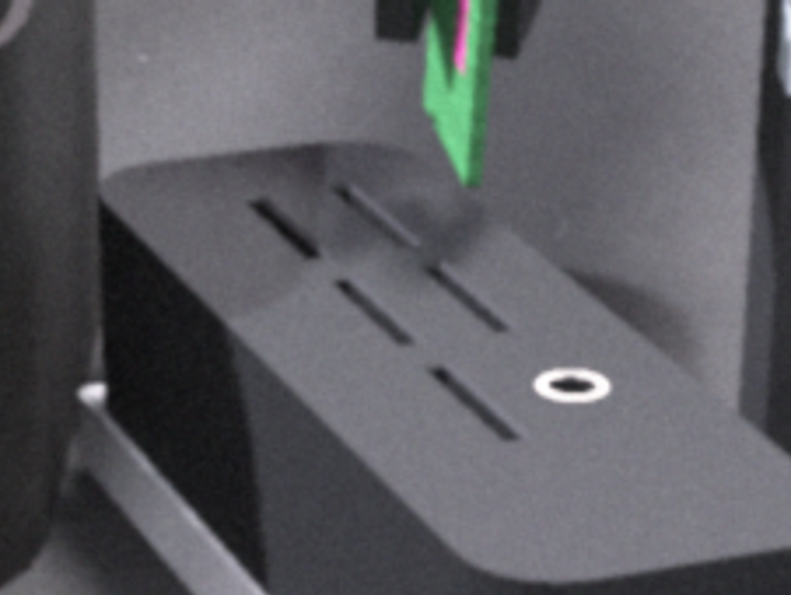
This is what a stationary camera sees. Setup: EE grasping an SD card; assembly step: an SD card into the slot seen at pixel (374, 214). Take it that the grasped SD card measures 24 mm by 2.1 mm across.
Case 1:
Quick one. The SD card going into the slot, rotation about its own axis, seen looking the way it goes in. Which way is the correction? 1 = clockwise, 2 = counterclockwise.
2
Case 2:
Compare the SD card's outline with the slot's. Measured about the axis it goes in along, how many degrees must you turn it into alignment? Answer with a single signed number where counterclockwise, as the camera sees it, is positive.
+10 degrees
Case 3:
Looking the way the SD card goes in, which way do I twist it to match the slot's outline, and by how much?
Counterclockwise, 10°
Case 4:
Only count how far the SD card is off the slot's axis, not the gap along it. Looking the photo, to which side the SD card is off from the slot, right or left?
Right
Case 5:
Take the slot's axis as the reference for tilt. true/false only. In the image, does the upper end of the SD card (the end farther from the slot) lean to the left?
false
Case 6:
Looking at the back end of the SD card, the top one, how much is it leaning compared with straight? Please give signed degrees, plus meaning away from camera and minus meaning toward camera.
-7°
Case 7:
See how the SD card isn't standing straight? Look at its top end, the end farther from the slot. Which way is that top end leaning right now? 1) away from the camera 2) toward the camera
2
